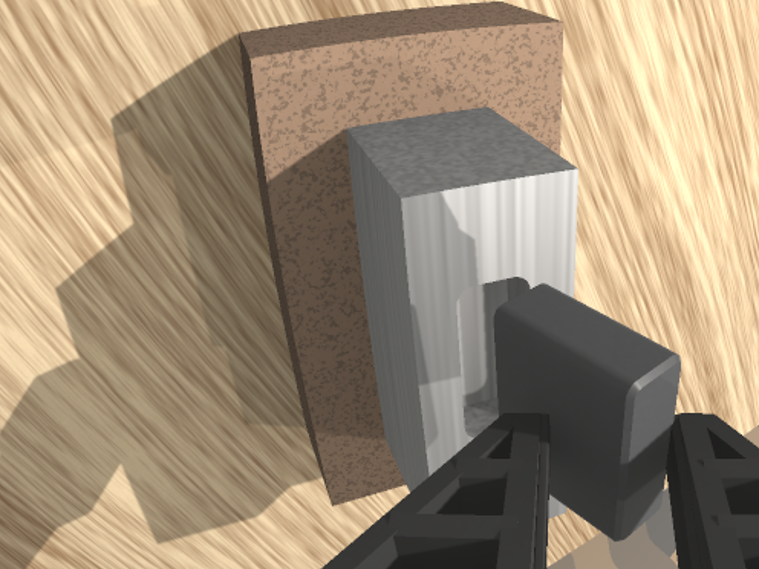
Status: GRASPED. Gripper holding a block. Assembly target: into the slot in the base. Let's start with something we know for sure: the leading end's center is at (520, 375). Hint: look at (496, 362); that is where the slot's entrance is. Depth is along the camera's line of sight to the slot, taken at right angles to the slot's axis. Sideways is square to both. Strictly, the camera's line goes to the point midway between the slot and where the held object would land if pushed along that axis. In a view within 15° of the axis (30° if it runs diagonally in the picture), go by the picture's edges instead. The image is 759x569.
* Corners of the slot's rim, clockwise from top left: (455, 289), (530, 273), (530, 422), (465, 441)
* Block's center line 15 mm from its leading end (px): (600, 426)
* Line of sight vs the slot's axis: 40°

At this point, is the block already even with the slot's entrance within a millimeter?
No
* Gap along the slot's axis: 16 mm
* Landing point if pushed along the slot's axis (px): (480, 321)
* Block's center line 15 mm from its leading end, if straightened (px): (568, 438)

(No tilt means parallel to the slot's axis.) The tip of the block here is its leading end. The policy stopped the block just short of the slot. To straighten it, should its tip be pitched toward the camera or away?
Its tip should be pitched away from the camera.

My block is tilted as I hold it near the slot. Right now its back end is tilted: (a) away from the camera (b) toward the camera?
a

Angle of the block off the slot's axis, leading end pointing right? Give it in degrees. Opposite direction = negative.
-17

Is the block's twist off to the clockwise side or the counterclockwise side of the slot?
counterclockwise

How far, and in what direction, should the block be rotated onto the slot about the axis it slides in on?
2 degrees clockwise

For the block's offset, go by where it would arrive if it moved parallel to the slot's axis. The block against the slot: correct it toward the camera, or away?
away
